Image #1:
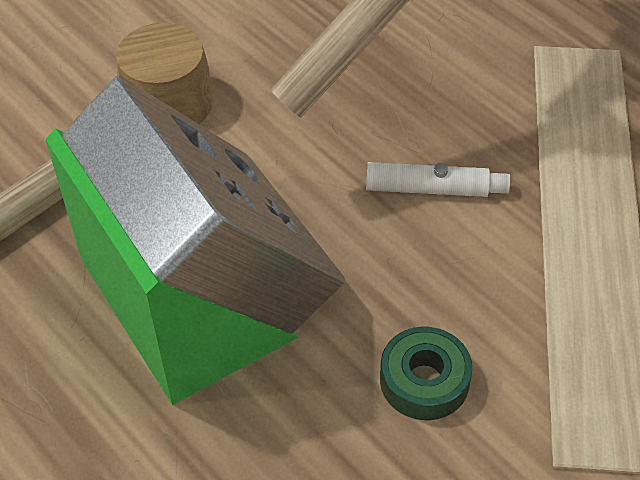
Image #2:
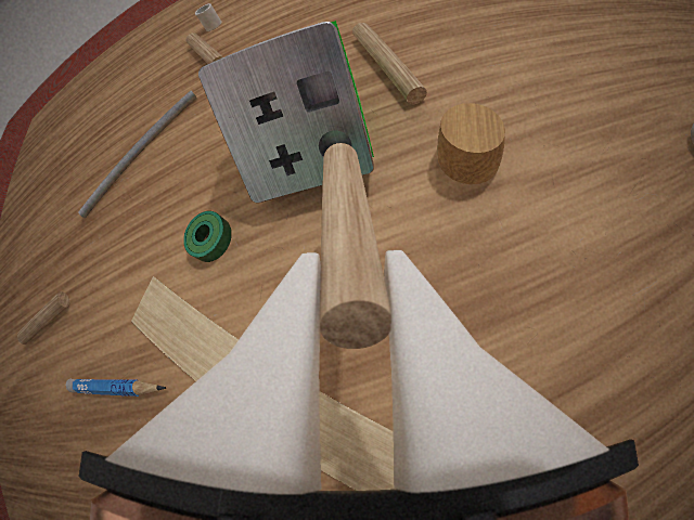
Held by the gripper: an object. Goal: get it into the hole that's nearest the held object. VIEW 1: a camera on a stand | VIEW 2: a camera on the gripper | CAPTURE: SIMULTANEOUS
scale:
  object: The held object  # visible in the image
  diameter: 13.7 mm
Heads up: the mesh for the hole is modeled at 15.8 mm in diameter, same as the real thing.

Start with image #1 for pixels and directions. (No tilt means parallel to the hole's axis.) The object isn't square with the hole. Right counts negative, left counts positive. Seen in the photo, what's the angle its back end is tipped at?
2°

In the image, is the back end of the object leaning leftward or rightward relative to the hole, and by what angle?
Leftward, 2°

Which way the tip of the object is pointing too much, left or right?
It points too much to the right.

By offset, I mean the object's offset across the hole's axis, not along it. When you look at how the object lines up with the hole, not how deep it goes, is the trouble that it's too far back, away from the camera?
Yes

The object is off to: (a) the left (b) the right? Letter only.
a

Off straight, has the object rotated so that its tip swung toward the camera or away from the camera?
Toward the camera

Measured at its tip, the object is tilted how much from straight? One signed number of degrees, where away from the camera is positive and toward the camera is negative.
-2°
